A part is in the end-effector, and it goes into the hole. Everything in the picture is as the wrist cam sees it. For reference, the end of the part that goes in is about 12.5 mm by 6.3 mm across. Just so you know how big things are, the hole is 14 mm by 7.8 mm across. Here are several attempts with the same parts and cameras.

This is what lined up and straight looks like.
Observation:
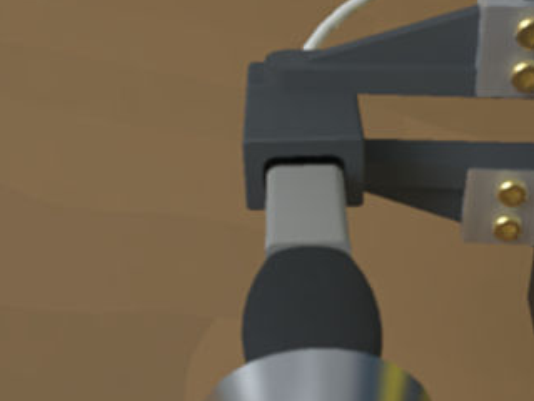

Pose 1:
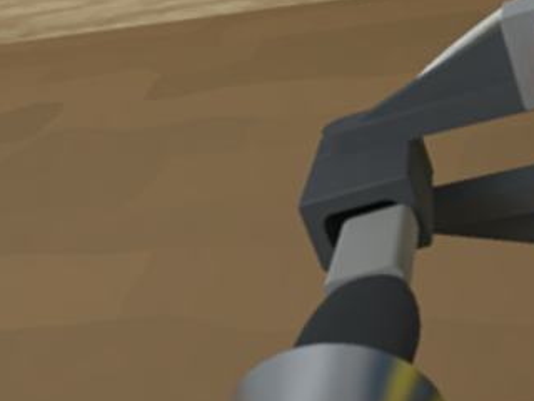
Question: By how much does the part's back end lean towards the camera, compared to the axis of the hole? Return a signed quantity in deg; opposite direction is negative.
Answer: 0
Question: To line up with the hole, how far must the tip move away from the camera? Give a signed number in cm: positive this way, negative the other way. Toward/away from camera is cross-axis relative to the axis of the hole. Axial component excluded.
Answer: 0.05
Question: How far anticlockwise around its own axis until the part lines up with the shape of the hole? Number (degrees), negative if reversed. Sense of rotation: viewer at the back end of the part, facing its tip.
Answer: -2
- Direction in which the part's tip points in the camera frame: [0.17, -0.38, 0.91]

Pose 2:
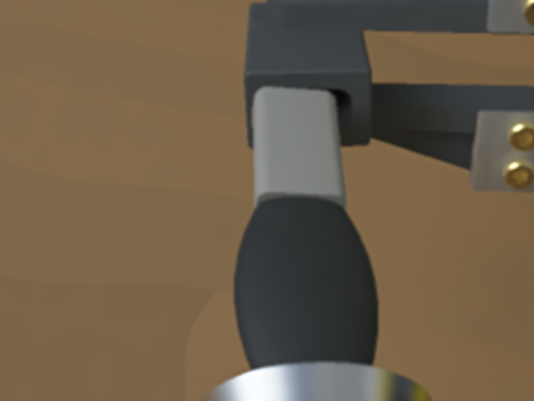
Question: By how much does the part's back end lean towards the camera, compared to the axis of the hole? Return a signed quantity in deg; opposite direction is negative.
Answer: -16
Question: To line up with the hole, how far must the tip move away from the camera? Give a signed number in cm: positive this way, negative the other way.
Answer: 0.36
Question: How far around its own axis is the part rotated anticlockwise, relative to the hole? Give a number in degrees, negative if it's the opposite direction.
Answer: -8
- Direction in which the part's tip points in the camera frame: [-0.06, -0.73, 0.68]

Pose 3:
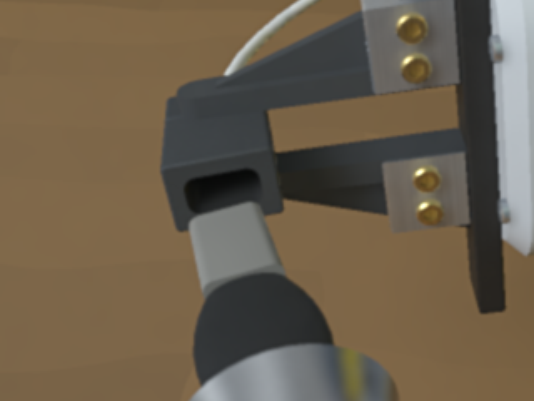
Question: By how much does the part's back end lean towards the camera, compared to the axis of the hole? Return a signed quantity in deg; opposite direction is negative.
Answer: 4
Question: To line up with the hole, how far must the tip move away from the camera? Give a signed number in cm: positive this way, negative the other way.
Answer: 0.01
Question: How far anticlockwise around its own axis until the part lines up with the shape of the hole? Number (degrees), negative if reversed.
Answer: -1
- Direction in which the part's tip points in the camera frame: [-0.23, -0.39, 0.89]

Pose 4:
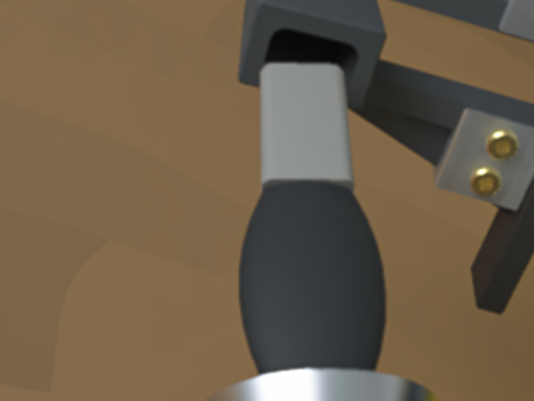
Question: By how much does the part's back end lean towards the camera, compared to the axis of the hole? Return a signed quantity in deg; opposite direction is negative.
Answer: -21
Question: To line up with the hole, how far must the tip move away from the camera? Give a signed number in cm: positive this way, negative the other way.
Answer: -0.14
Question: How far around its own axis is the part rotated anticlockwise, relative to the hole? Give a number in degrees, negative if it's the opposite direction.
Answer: 12
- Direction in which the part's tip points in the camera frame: [-0.05, -0.79, 0.61]

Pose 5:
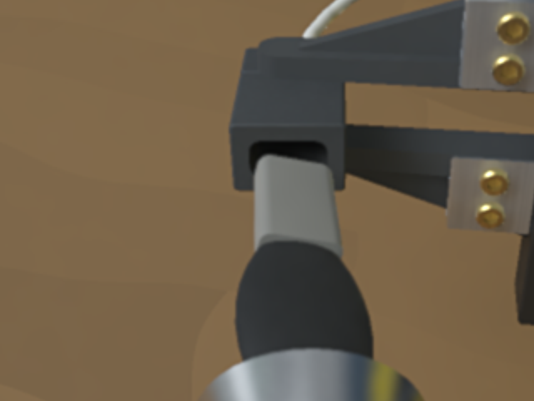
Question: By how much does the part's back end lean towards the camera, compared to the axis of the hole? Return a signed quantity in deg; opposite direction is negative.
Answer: 1
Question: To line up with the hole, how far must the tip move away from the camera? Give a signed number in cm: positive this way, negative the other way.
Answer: 0.27
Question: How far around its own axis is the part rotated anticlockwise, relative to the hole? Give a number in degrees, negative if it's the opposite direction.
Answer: -14
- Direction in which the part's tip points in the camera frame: [-0.07, -0.54, 0.84]

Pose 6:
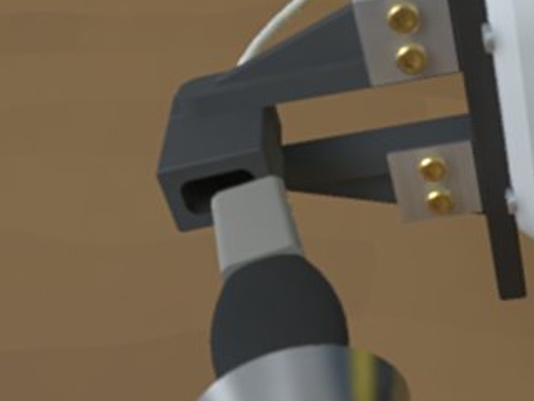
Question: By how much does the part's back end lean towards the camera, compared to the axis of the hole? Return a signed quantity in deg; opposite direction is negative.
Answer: 4
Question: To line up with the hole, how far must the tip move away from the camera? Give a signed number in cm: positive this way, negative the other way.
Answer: 0.63
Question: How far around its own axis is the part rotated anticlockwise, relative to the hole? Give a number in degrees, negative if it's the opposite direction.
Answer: 1
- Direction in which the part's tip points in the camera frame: [-0.17, -0.47, 0.87]
